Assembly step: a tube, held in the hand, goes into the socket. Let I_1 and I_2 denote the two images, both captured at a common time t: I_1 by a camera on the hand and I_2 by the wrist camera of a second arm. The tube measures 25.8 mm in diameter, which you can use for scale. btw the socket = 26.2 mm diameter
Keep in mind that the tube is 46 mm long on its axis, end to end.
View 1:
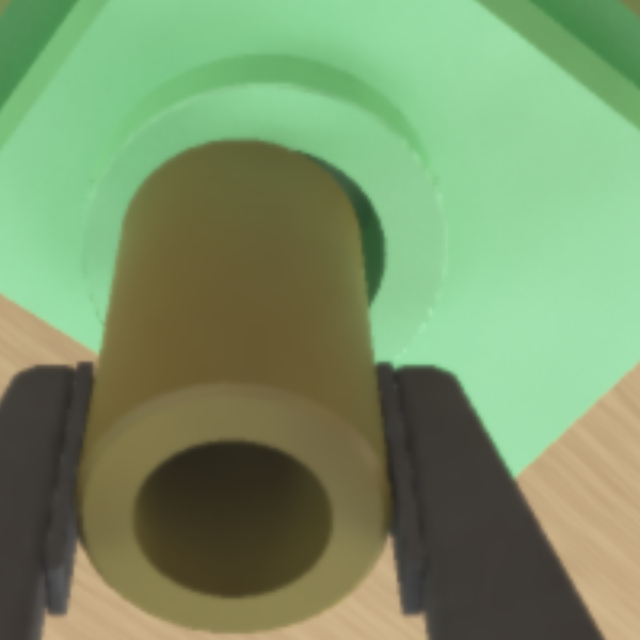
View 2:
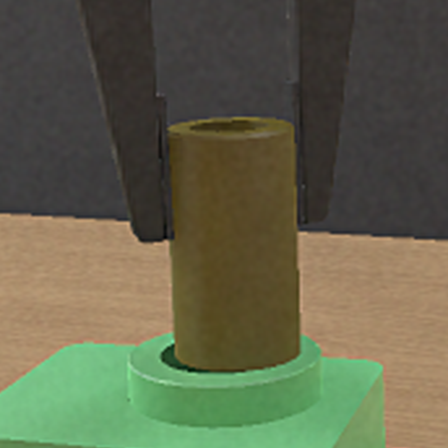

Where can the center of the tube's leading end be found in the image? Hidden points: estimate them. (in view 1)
[240, 250]

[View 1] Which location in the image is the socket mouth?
[264, 259]

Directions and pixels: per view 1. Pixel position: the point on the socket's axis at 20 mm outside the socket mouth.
[266, 357]

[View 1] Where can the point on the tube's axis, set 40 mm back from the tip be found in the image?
[233, 474]

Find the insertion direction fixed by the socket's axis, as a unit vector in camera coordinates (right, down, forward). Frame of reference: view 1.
[0.00, -0.55, 0.84]

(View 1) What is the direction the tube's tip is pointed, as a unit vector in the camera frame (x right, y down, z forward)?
[0.01, -0.55, 0.84]

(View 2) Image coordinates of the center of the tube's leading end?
[237, 351]

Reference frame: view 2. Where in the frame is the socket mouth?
[223, 352]

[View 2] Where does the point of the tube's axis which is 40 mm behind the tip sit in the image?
[230, 157]

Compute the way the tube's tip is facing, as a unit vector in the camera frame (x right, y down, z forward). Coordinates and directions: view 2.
[0.05, 0.98, 0.17]

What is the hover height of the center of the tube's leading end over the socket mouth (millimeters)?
0.3 mm

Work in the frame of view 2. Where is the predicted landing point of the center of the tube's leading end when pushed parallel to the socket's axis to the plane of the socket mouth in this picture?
[238, 352]

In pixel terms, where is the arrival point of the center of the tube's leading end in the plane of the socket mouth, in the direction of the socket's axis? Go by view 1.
[240, 249]

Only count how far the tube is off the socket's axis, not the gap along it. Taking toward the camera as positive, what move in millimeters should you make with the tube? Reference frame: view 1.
-1.3 mm
